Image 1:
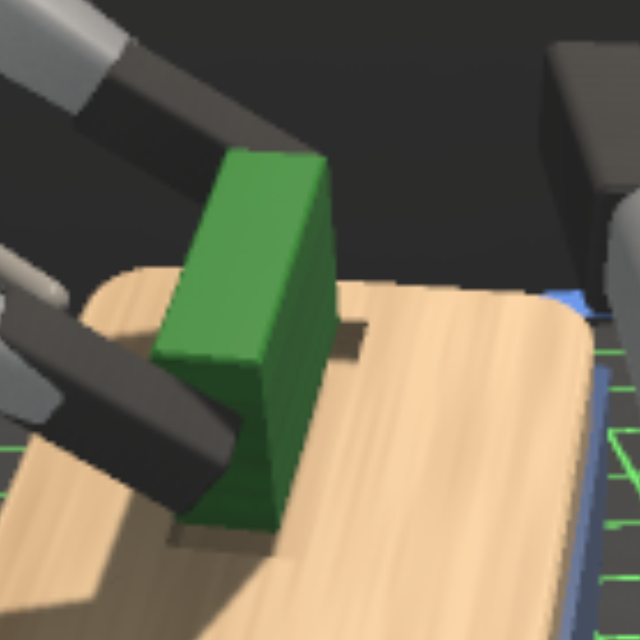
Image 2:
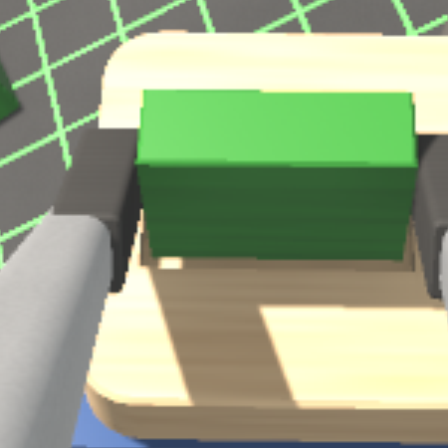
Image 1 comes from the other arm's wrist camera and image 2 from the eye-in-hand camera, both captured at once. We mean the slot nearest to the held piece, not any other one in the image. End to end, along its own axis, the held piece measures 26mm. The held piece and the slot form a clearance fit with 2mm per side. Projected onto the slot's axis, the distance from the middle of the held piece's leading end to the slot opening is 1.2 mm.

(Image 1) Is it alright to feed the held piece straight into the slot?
Yes. It's lined up and straight, so push it straight in.
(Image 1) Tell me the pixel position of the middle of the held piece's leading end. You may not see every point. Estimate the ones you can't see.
(261, 420)
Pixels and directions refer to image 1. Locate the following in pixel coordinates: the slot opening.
(271, 428)
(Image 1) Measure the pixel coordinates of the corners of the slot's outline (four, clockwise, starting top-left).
(243, 311), (368, 321), (303, 560), (164, 545)
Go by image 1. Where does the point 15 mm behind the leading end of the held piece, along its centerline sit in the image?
(250, 324)
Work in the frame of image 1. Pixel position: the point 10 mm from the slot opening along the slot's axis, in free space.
(264, 366)
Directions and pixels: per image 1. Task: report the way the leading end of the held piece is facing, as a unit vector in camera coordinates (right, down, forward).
[0.09, 0.83, 0.55]
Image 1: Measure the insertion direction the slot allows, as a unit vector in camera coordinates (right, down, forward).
[0.09, 0.83, 0.55]
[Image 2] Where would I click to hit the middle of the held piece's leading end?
(277, 224)
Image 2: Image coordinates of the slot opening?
(277, 222)
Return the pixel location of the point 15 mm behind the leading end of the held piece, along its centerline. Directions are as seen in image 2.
(277, 170)
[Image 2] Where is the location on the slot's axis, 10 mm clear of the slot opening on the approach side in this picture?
(278, 186)
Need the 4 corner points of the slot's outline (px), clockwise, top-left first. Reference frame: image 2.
(145, 174), (410, 178), (415, 271), (138, 267)
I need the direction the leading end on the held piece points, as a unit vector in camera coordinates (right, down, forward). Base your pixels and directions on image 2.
[0.00, 0.56, 0.83]
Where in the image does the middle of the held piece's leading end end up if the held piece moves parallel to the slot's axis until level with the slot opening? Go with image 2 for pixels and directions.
(277, 228)
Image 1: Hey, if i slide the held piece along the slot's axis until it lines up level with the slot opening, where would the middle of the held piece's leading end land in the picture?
(262, 427)
